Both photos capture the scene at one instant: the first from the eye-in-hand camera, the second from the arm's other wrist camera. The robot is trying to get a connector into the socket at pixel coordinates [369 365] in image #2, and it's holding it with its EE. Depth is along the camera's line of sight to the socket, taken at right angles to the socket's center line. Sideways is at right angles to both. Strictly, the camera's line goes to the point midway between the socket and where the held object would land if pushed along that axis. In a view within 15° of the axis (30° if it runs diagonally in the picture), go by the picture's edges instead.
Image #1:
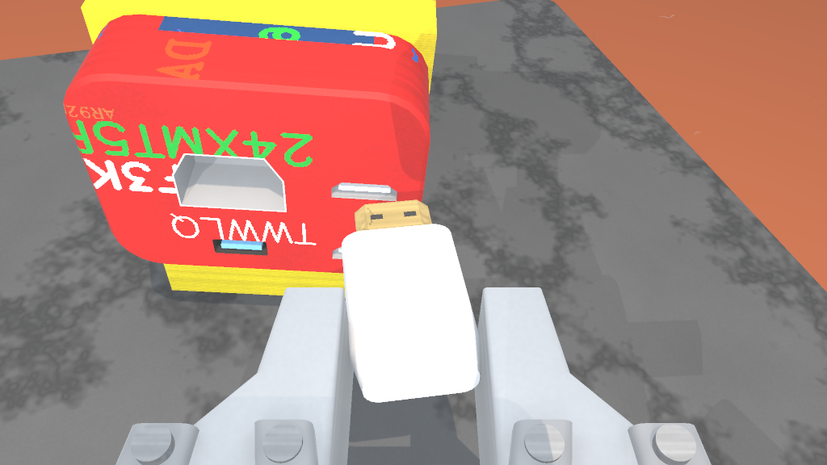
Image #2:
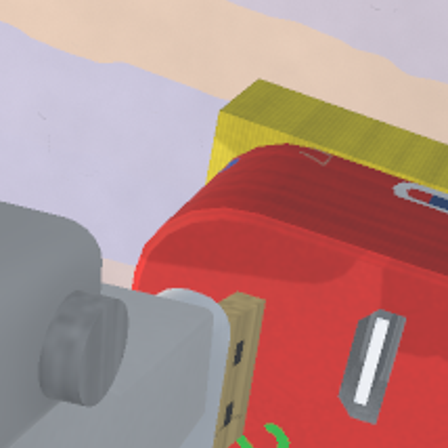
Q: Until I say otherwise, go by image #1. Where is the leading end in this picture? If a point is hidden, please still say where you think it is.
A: [391, 210]

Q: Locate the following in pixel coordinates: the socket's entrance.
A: [364, 191]

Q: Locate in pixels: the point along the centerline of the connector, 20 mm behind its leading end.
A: [404, 284]

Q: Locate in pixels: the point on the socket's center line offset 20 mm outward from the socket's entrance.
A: [359, 263]

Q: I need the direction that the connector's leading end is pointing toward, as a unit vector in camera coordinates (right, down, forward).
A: [-0.13, -0.64, 0.75]

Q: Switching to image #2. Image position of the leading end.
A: [232, 361]

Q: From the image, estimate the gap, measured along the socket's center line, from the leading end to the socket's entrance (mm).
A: 15.1 mm

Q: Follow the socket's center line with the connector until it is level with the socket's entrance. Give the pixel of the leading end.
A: [282, 291]

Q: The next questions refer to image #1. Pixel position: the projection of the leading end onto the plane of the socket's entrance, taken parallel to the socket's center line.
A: [392, 157]

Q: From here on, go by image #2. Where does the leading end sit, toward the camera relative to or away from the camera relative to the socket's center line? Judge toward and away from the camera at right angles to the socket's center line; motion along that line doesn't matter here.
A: toward

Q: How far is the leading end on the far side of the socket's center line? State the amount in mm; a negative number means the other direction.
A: -2.8

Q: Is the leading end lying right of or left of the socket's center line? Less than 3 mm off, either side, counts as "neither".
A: left

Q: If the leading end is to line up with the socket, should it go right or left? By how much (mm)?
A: right, 11.6 mm

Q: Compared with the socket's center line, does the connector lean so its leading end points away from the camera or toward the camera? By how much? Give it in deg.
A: away, 5°

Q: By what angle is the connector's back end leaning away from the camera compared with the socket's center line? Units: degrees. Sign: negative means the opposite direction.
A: -5

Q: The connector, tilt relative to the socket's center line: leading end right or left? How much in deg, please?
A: right, 10°

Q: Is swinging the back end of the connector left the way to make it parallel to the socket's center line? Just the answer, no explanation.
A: no

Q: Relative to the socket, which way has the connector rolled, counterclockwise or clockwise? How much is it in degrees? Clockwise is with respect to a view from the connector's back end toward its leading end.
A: counterclockwise, 5°

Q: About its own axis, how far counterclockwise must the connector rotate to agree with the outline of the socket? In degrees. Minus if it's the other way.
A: -5

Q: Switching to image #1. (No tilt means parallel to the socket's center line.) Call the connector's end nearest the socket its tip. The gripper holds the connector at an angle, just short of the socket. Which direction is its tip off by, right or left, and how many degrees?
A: Left, 7 degrees
